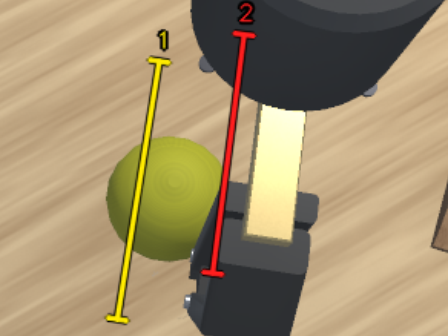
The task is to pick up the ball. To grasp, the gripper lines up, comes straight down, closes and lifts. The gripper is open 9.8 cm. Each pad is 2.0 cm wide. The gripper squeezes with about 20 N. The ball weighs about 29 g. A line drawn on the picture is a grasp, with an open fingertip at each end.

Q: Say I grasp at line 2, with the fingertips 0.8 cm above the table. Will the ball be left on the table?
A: Yes.
